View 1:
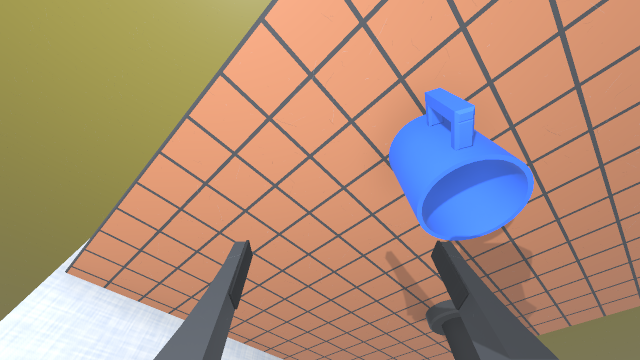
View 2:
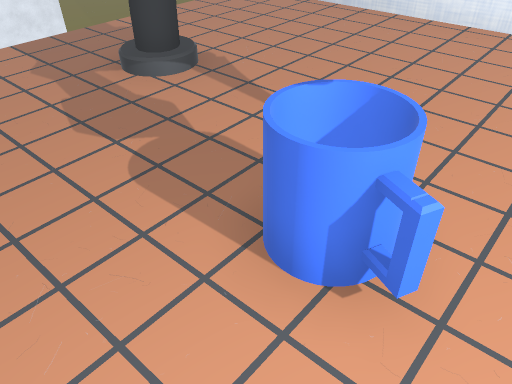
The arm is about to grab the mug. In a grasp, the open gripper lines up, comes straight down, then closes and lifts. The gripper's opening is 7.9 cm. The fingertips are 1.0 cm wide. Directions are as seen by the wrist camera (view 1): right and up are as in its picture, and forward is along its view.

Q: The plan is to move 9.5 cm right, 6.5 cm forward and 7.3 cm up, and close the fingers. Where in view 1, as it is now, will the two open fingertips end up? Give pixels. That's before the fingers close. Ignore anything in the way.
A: [411, 118] and [522, 118]

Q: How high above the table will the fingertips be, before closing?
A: 5.2 cm

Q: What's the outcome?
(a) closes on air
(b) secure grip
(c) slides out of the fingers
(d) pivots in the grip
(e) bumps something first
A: b
